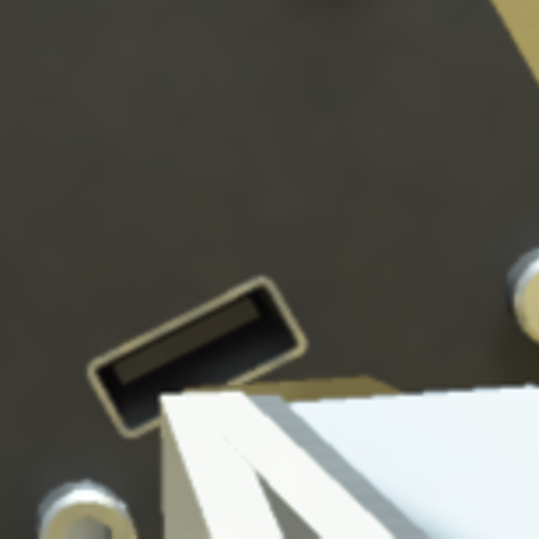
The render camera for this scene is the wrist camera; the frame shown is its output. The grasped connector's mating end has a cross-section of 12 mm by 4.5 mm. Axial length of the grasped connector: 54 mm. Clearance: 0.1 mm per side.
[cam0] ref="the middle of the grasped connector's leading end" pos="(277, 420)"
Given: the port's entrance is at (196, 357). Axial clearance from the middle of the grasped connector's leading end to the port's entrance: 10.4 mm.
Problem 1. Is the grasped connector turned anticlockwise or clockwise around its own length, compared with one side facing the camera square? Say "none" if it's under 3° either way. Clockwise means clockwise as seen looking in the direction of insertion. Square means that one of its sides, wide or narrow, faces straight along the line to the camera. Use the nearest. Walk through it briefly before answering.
Across its leading end, its midline runs from (275, 381) to (279, 459)
Square to the camera, that would run from (294, 385) to (261, 455)
So it's rolled about 31° anticlockwise
Answer: Anticlockwise
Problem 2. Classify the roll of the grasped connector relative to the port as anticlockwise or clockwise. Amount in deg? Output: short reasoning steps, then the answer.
Across its leading end, its midline runs from (275, 381) to (279, 459)
Matched to the port, that would run from (259, 387) to (296, 453)
So it's rolled about 28° clockwise
Answer: 28° clockwise
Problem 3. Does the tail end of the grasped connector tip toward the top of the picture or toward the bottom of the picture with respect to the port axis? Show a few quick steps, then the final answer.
Leading end at (277, 420)
10 mm back along its center line: (375, 474)
If it were straight, that would be at (334, 496)
The difference has a component of 20.5 px toward the top of the picture
At about 18.0 px/mm, that's 20.5 / 18.0 = 1.1 mm
Its tail end leans asin(1.1 / 10) = 6° that way, so its leading end points toward the bottom of the picture
Answer: Up
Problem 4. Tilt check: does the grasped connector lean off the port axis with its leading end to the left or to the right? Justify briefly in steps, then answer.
Leading end at (277, 420)
10 mm back along its center line: (375, 474)
If it were straight, that would be at (334, 496)
The difference has a component of 43.2 px to the right
At about 19.02 px/mm, that's 43.2 / 19.02 = 2.3 mm
Its tail end leans asin(2.3 / 10) = 13° that way, so its leading end points to the left
Answer: Left
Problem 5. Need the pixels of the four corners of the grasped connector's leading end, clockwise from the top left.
(180, 387), (370, 374), (374, 452), (183, 466)
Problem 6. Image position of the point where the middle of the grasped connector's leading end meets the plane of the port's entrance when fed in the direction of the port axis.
(227, 352)
